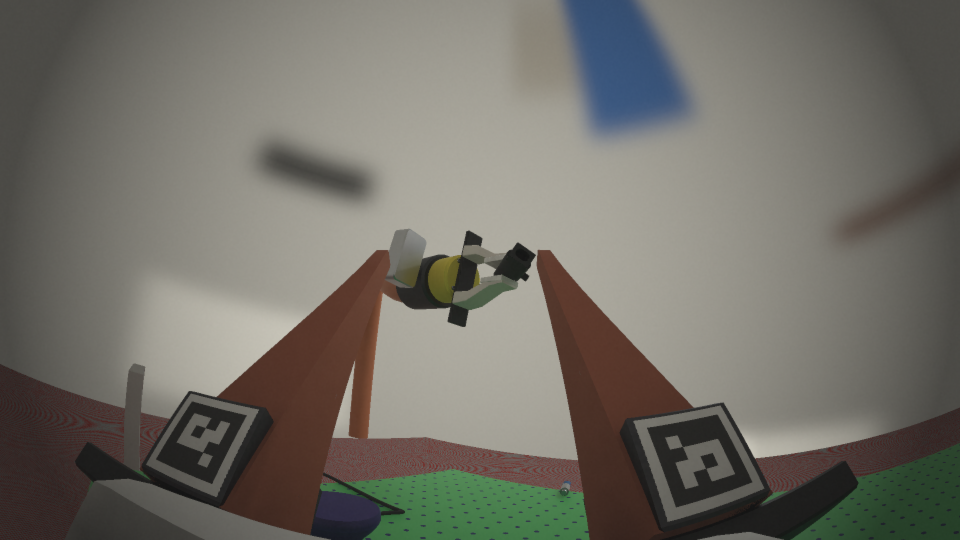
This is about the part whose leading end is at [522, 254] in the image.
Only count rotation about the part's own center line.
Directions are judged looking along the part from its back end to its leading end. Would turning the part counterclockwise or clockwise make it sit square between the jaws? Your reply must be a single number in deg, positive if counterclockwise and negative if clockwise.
-24

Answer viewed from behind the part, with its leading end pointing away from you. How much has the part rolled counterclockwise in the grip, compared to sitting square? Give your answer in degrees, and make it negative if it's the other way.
24

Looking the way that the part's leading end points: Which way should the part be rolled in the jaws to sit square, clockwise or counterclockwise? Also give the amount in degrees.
Clockwise, 24 degrees

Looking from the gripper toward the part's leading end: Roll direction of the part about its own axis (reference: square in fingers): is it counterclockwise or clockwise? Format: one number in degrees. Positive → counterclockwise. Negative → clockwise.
24
